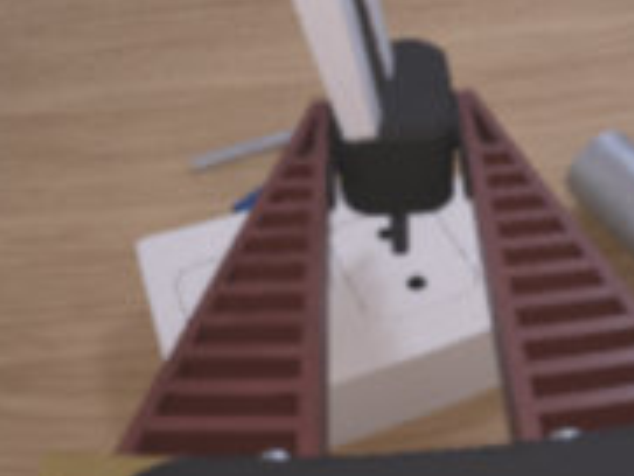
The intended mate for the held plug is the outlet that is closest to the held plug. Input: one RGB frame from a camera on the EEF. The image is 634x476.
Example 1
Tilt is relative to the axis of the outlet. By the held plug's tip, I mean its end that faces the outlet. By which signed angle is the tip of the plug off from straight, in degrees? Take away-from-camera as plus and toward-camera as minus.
+3°

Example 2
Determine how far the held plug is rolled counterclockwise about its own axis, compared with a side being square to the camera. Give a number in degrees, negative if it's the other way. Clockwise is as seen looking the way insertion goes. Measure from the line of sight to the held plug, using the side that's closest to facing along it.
1

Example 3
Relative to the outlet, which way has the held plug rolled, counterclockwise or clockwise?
Clockwise

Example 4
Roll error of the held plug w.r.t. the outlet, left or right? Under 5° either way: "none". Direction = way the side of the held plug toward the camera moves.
Left

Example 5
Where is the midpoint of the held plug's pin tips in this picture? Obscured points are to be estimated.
(397, 220)

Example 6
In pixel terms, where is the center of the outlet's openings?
(400, 257)

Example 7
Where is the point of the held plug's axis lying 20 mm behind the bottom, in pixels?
(395, 158)

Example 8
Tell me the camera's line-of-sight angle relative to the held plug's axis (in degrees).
44

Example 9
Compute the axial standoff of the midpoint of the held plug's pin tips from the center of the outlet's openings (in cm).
1.42

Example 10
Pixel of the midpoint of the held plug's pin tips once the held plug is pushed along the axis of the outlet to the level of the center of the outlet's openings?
(401, 261)

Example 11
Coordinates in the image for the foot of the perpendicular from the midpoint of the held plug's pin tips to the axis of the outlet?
(397, 216)

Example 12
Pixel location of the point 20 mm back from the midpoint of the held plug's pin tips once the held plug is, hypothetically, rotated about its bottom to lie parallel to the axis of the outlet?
(393, 155)
